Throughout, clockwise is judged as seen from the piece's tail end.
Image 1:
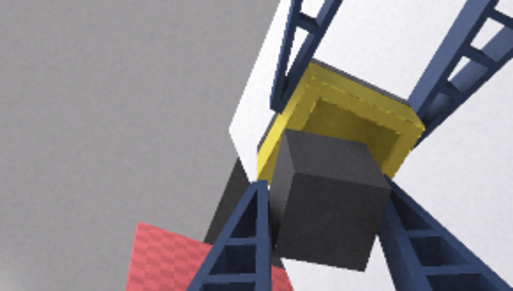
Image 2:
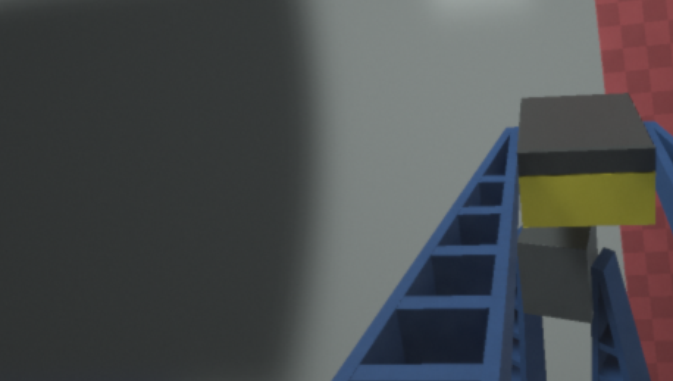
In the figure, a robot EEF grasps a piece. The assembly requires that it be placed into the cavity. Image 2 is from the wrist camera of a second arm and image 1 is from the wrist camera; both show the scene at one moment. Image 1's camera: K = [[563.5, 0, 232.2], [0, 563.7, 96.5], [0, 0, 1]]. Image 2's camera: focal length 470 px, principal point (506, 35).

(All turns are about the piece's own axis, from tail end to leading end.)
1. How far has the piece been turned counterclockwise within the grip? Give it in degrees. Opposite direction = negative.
-16
